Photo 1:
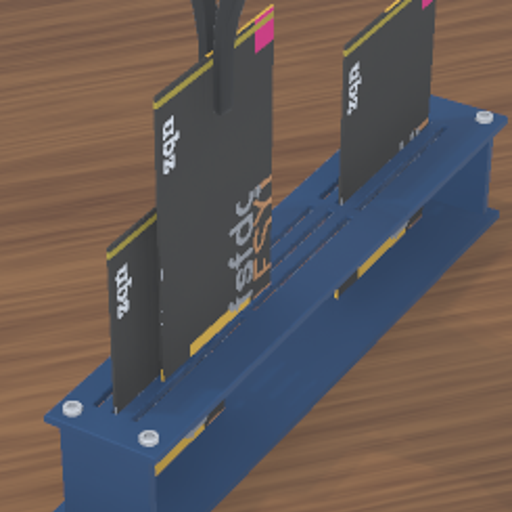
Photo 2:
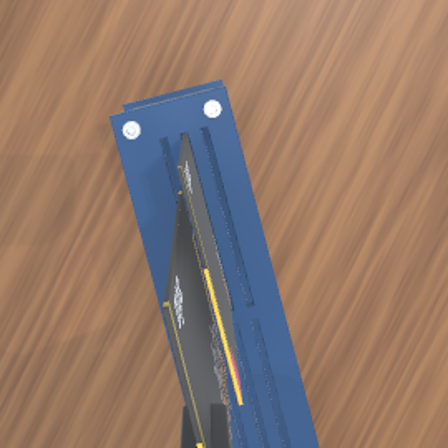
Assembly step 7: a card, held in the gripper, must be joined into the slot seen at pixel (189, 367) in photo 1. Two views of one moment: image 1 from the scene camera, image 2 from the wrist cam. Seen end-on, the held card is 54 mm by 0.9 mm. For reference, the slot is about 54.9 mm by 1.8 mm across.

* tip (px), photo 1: [217, 331]
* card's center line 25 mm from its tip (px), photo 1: [216, 255]
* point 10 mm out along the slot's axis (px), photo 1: [188, 336]
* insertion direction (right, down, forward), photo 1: [0.06, 0.74, 0.67]
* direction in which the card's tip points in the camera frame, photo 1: [0.06, 0.74, 0.67]
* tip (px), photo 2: [202, 279]
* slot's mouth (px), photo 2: [187, 228]
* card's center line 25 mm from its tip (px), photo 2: [203, 314]
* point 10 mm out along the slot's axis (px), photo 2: [186, 238]
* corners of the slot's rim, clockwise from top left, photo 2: [161, 141], [167, 140], [212, 314], [207, 315]
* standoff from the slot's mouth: 2.1 mm
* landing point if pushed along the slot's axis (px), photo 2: [202, 276]
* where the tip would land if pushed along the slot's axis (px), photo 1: [217, 337]
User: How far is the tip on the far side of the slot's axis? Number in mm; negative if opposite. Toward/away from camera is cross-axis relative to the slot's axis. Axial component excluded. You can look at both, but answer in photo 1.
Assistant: 13.2
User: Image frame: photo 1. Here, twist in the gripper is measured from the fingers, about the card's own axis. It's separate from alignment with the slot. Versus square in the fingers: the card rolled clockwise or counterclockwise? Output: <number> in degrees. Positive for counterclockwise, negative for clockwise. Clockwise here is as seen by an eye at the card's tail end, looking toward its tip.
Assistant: 13.0
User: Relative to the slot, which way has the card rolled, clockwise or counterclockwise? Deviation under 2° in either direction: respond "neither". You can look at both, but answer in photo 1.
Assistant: neither
